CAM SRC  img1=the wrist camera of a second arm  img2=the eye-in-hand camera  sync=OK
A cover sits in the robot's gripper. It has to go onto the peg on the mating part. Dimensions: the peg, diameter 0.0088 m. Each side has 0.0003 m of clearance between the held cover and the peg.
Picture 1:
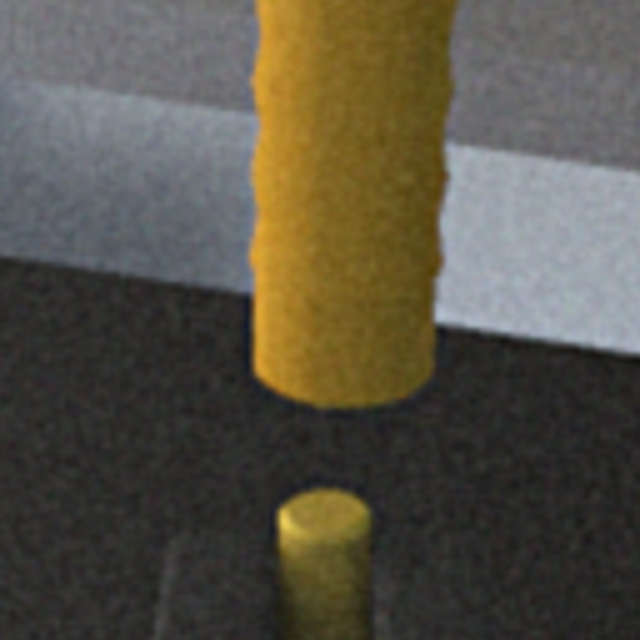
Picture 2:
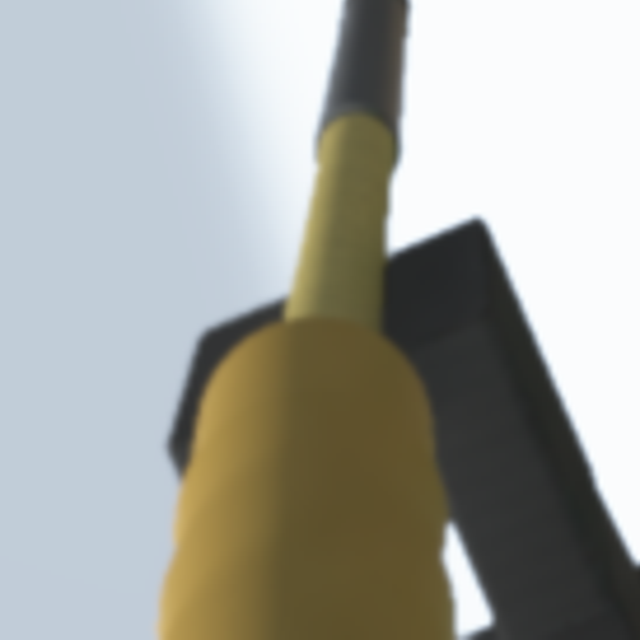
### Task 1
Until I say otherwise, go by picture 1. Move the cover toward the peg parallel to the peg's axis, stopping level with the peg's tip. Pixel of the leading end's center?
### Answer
(344, 490)
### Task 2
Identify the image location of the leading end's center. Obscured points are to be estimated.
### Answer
(343, 363)
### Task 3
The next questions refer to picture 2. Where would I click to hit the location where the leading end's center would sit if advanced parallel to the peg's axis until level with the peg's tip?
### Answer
(327, 340)
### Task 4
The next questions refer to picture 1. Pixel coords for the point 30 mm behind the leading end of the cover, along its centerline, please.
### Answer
(354, 59)
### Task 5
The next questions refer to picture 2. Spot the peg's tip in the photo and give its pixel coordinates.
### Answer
(325, 392)
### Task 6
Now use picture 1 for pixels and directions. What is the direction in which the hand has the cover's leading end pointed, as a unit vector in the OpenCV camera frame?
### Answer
[-0.04, 0.95, 0.31]
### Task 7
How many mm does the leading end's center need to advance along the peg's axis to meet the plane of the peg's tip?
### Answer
13.3 mm
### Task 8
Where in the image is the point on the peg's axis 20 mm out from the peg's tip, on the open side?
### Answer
(323, 313)
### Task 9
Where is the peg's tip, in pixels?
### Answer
(325, 511)
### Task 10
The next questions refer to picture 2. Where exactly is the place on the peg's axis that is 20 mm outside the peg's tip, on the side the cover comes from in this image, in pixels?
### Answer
(304, 547)
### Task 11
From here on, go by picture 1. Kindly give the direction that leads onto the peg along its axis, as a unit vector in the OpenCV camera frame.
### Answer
[0.00, 0.96, 0.27]
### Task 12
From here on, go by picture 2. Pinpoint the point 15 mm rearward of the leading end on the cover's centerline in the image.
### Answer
(309, 571)
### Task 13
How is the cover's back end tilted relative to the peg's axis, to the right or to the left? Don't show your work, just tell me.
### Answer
right
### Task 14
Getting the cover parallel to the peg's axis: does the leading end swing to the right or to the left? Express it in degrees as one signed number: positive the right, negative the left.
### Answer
3
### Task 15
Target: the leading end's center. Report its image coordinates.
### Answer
(315, 431)
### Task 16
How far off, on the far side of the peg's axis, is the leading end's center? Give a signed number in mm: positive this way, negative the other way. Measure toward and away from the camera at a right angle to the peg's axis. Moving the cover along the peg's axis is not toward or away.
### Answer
-4.1
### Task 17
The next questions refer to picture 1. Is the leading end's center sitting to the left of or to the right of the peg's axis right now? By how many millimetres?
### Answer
right, 1.8 mm
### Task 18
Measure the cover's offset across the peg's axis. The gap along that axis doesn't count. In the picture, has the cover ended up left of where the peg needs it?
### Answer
No
